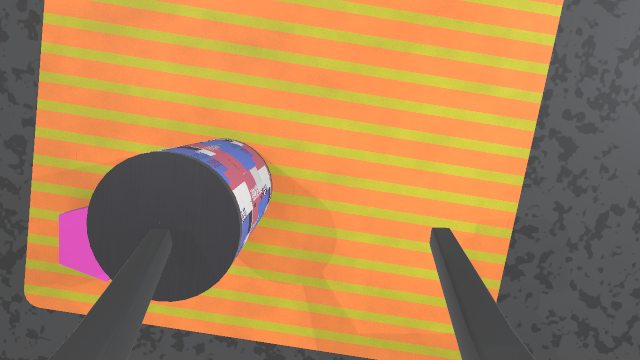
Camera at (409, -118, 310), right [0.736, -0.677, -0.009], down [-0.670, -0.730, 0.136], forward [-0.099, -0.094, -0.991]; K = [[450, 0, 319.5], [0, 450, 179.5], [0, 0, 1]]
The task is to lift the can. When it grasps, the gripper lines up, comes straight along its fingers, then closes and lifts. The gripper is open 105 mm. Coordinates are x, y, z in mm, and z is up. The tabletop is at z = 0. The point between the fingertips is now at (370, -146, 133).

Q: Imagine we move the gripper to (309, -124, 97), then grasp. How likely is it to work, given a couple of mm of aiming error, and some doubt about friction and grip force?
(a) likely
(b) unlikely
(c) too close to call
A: b

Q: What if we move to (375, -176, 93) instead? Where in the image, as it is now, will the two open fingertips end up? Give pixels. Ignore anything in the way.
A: (245, 252) and (457, 251)

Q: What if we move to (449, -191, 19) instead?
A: (364, 160) and (527, 159)

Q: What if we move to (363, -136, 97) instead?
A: (170, 212) and (388, 210)

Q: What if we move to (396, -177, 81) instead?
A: (281, 221) and (484, 220)
